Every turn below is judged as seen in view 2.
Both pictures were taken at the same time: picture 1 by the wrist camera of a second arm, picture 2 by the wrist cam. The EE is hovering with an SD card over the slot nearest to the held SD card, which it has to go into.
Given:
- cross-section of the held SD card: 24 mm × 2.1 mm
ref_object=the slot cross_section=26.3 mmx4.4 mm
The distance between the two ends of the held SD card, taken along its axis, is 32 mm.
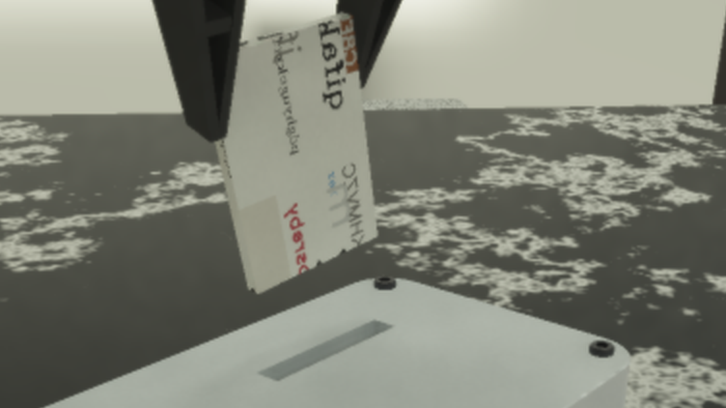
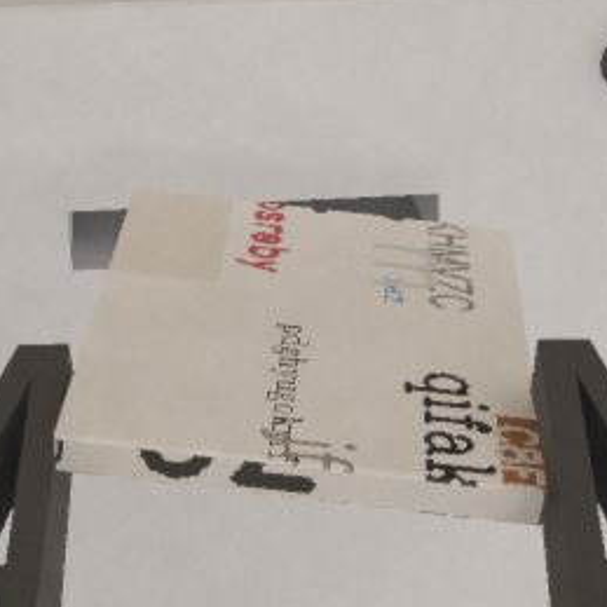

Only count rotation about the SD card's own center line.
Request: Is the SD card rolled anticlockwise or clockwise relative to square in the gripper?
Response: clockwise
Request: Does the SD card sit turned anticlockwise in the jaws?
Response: no
